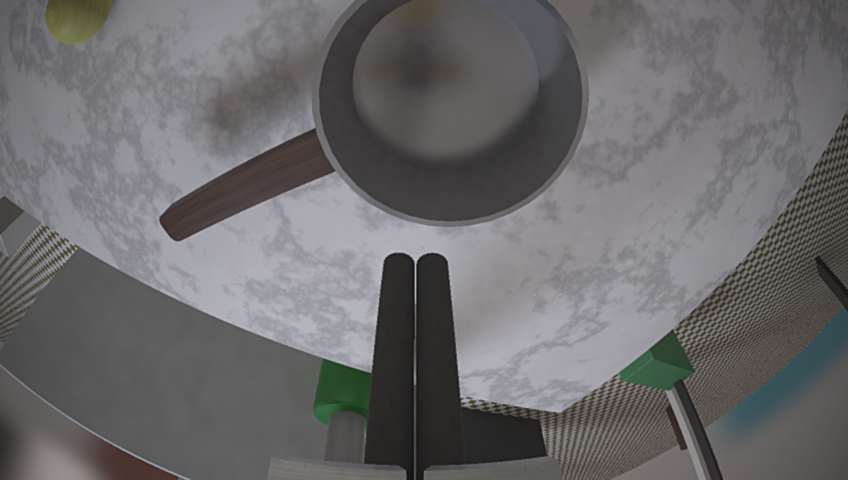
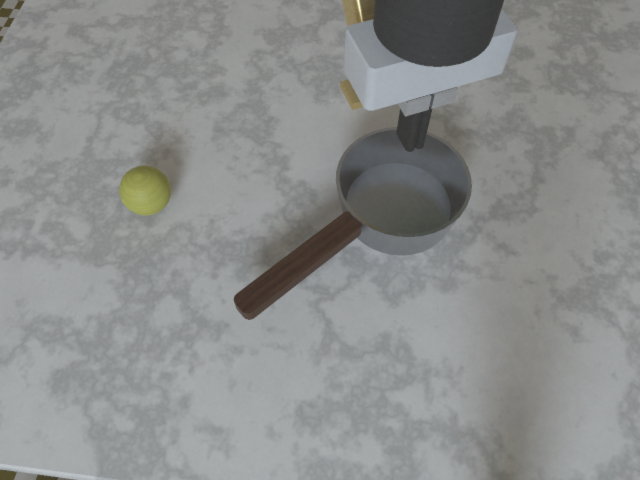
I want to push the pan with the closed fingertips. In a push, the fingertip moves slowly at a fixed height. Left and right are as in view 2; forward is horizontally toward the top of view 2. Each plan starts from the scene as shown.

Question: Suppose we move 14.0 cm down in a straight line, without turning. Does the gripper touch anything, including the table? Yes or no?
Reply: Yes

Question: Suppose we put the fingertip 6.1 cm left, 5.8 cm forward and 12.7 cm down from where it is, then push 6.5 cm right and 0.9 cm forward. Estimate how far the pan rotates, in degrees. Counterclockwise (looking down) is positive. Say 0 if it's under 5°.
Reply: -39

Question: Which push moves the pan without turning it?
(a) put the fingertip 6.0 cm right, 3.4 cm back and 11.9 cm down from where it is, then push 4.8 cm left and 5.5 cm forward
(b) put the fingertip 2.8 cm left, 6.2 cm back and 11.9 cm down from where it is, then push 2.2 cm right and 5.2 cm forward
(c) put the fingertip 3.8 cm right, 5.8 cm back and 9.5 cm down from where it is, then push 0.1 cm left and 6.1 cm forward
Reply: (b)

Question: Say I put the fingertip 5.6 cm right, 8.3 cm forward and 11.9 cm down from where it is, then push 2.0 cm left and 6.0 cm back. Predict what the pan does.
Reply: It slides, and turns clockwise by about 25° (seen from above).

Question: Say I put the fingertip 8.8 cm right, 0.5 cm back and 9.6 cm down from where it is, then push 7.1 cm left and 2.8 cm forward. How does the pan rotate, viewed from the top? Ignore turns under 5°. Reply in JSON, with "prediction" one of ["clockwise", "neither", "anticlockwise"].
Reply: {"prediction": "anticlockwise"}

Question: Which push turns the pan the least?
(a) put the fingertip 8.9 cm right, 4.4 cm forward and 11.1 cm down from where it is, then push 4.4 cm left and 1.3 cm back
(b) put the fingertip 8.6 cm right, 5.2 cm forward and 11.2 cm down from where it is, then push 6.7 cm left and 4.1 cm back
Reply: (a)

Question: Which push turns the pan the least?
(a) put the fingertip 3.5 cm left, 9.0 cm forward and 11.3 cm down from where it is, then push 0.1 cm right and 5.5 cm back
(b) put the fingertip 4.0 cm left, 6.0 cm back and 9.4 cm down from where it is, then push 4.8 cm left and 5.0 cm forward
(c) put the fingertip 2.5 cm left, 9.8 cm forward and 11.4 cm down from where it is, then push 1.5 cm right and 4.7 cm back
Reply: (c)

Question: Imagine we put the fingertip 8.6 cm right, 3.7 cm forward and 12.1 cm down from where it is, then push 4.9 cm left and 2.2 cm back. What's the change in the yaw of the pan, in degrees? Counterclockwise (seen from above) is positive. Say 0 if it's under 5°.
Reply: -6
